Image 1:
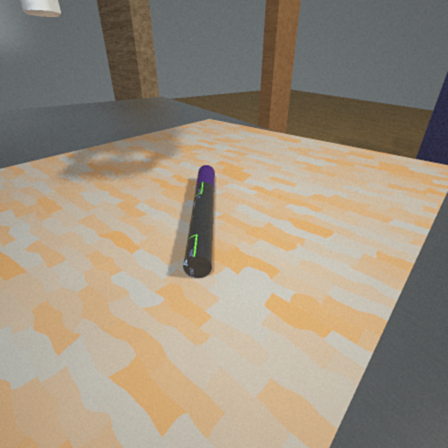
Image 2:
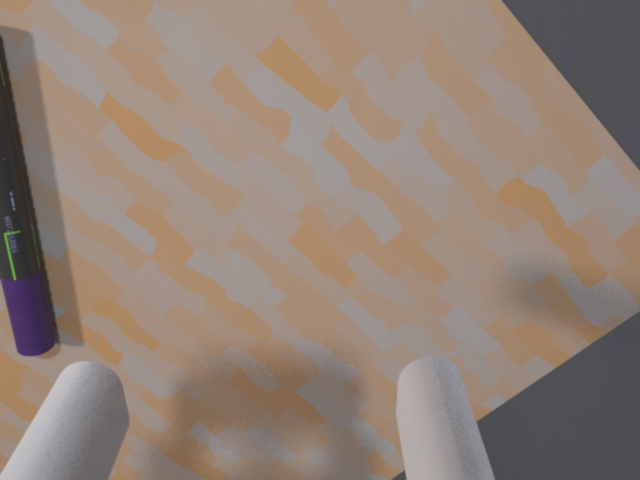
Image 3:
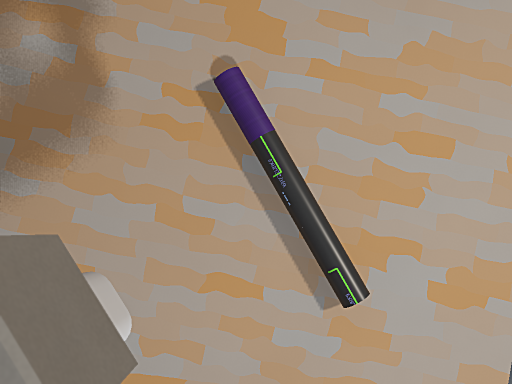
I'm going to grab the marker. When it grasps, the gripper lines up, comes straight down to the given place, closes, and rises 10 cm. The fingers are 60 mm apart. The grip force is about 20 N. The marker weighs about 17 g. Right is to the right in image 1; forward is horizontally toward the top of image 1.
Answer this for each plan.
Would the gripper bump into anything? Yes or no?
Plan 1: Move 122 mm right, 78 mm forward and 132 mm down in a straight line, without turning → Yes
